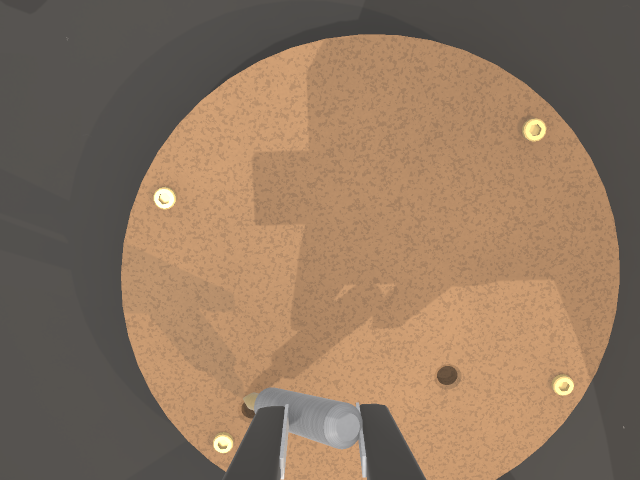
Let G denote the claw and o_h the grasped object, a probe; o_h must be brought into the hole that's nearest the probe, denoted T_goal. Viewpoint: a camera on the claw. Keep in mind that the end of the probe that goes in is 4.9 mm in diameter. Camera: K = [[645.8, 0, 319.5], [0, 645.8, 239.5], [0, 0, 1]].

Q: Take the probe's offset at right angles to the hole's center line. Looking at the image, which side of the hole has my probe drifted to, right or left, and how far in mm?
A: Left, 3 mm
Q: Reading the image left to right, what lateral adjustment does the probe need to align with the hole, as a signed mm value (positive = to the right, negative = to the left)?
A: +3 mm
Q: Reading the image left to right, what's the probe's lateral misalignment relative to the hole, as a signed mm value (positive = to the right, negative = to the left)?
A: -3 mm
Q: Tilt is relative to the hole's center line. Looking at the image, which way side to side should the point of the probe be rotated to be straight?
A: Right
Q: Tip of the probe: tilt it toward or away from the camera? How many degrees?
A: Toward, 25.6°
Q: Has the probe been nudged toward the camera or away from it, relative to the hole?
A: Toward it
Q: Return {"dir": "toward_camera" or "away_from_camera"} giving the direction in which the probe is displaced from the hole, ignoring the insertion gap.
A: {"dir": "toward_camera"}
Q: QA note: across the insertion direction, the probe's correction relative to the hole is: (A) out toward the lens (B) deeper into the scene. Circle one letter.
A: B
